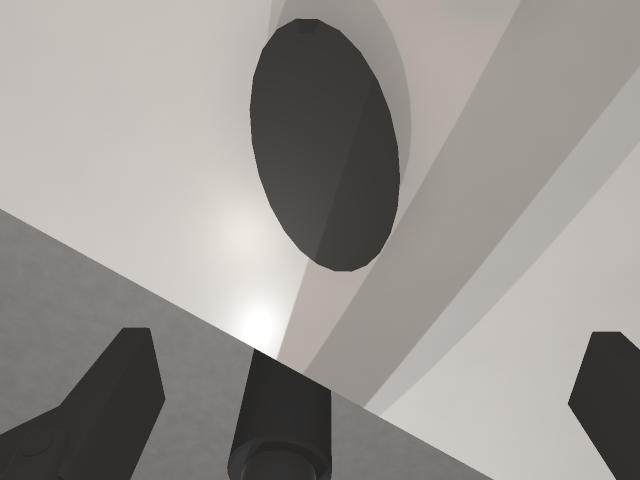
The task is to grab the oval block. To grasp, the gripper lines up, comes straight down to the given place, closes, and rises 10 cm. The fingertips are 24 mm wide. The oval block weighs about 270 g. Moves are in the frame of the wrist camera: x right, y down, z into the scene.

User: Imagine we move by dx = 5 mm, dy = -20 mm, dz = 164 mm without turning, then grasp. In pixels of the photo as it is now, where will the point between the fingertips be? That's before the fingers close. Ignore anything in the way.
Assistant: (346, 258)

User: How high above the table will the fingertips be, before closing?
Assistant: 23 mm

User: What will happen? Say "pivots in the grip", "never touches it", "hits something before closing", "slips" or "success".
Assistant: slips
